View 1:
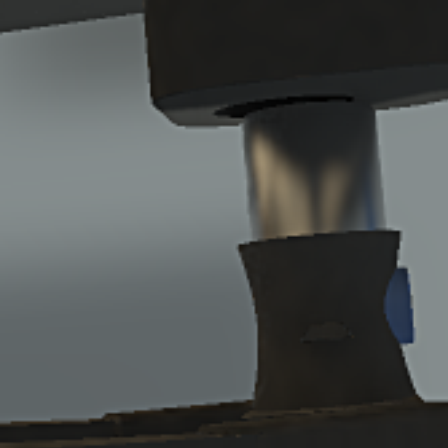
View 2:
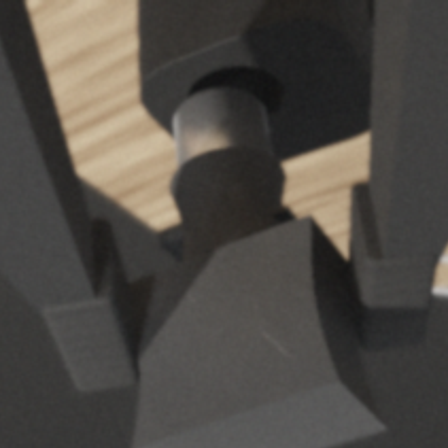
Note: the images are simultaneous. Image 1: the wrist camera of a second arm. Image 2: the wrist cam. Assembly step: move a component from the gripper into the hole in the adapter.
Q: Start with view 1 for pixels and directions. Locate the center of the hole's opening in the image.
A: (283, 106)
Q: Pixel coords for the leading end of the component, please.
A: (308, 113)
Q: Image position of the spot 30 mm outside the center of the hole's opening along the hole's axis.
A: (317, 410)
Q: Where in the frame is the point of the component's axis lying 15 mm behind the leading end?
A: (321, 260)
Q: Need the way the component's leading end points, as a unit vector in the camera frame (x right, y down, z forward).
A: [-0.09, -0.99, 0.11]
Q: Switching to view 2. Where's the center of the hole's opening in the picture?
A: (235, 97)
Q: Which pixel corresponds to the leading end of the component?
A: (219, 116)
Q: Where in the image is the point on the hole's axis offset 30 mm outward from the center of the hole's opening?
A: (252, 270)
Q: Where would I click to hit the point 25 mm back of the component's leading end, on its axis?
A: (236, 253)
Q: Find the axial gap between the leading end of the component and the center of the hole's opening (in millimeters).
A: 0.5 mm
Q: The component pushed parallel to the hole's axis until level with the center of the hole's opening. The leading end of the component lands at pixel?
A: (219, 114)
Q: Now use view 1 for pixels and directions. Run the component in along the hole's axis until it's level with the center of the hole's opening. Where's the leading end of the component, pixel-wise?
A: (307, 108)
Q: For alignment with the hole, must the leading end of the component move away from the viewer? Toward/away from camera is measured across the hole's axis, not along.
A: No
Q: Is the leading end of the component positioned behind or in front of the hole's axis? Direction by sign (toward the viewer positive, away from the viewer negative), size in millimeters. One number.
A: -3.8
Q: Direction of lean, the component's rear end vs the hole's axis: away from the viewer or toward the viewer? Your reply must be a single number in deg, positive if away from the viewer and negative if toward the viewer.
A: -2
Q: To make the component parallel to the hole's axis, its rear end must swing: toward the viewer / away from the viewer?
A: Away
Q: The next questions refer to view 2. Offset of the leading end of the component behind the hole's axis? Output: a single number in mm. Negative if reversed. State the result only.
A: +3.6
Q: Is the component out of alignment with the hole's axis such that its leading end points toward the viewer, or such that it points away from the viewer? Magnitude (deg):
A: Away, 2°
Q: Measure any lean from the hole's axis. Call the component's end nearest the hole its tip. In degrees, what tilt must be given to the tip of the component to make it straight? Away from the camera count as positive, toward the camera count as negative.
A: -2°
